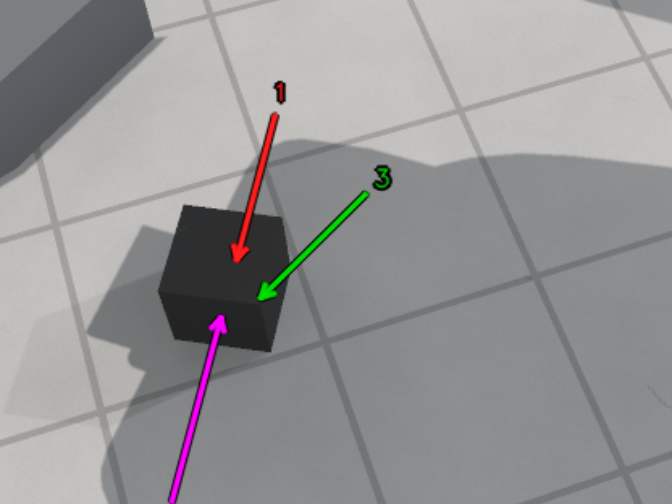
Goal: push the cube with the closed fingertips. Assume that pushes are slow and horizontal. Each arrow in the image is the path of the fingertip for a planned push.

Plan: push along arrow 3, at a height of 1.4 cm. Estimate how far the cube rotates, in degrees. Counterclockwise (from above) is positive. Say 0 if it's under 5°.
-46
